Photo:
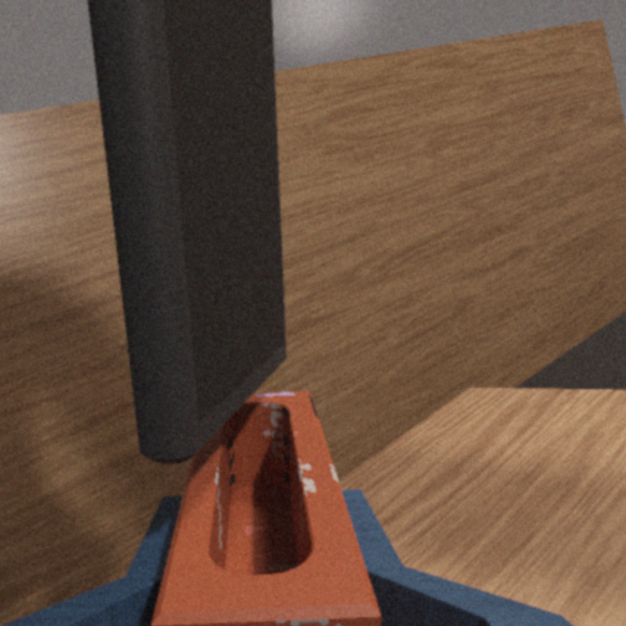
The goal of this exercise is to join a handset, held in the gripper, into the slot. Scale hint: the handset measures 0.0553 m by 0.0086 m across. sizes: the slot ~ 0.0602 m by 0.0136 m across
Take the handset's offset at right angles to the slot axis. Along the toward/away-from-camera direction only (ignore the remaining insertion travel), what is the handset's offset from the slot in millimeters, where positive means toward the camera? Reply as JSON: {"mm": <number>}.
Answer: {"mm": -6.6}
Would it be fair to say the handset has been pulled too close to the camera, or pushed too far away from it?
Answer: pushed
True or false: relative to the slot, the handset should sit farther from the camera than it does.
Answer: False
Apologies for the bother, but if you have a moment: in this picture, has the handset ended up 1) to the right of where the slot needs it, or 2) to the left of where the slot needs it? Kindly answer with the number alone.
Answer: 2
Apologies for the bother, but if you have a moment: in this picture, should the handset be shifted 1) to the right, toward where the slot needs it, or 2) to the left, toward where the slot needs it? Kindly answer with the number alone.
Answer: 1
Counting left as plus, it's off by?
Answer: 4.5 mm
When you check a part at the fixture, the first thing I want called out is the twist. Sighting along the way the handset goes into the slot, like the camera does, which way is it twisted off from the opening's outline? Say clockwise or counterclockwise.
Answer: clockwise
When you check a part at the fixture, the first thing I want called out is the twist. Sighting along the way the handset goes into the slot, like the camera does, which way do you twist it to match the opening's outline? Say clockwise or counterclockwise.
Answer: counterclockwise
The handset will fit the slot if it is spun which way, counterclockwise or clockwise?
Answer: counterclockwise
